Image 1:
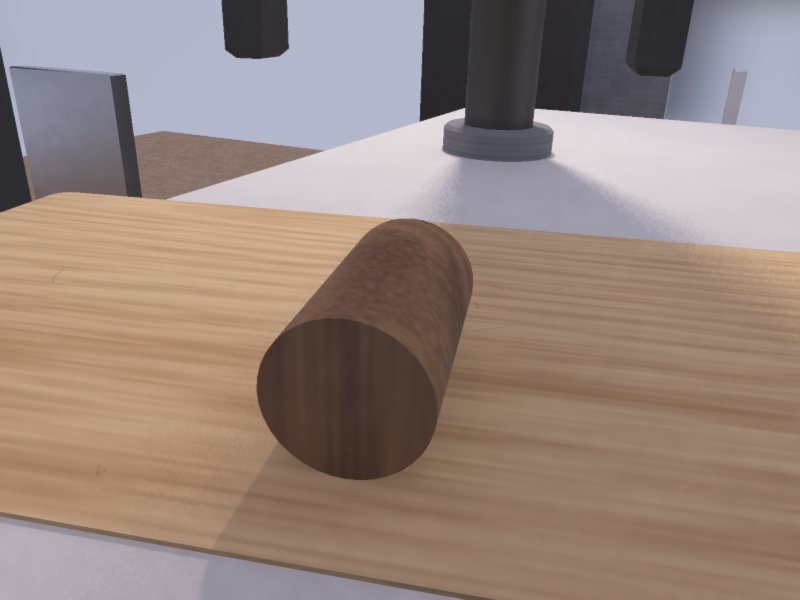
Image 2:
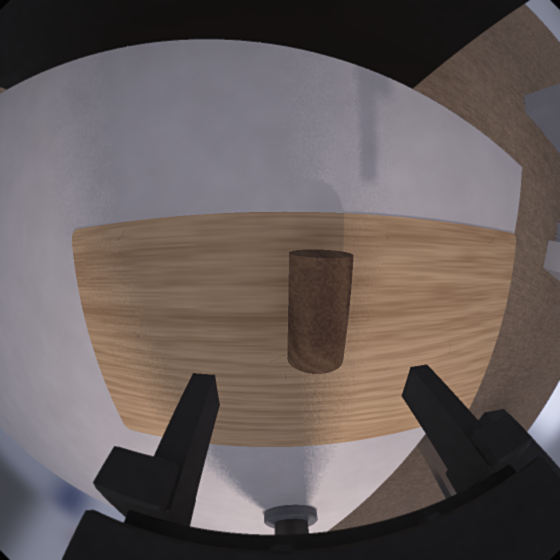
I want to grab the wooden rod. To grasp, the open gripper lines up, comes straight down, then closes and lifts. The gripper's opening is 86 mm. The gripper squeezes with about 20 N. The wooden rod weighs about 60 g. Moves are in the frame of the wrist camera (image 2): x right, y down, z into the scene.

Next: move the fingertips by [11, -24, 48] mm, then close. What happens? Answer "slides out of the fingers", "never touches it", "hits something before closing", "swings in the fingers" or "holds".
slides out of the fingers

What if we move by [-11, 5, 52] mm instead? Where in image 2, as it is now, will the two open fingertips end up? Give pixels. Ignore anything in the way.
[221, 359] and [352, 358]

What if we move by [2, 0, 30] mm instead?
[234, 365] and [383, 360]

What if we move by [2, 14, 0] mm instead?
[225, 415] and [403, 404]

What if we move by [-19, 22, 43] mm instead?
[208, 388] and [342, 388]
